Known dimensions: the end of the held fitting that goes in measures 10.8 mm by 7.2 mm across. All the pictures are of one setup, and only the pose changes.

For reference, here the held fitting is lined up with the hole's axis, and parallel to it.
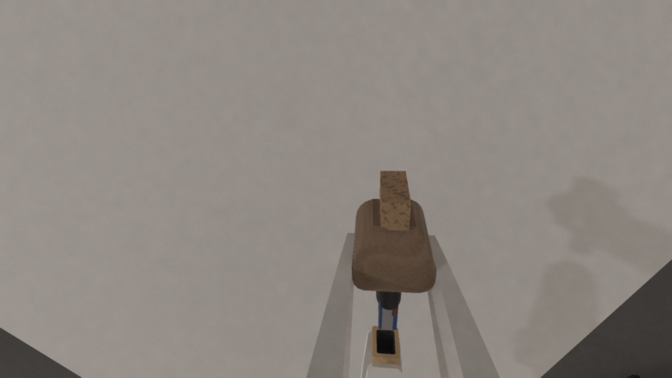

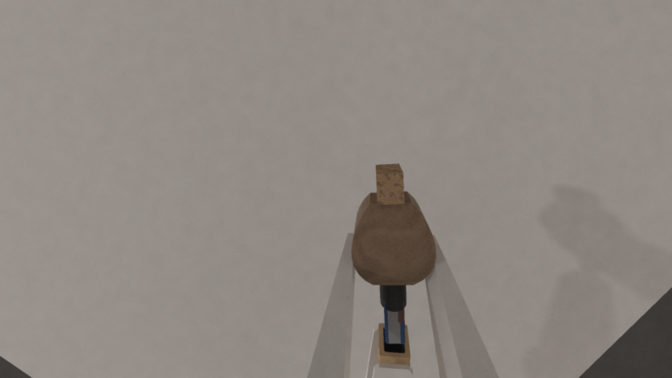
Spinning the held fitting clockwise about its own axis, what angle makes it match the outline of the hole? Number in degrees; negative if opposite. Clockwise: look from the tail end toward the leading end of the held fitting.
0
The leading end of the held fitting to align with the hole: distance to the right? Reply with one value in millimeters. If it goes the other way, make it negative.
-0.2
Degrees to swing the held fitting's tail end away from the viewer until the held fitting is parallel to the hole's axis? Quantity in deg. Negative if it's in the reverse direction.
-14
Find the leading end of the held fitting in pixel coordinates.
[394, 334]
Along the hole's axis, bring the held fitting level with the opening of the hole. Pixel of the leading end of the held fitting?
[394, 342]

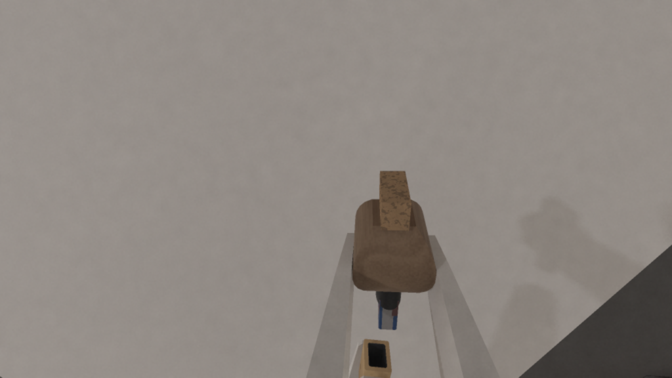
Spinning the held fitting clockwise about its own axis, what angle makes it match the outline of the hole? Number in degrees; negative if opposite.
-2
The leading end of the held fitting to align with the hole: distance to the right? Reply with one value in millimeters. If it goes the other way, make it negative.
-0.9
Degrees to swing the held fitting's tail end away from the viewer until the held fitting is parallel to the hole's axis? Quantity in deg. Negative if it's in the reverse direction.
4
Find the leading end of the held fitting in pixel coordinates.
[386, 318]
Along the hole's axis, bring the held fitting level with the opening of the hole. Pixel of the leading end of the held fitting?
[379, 352]
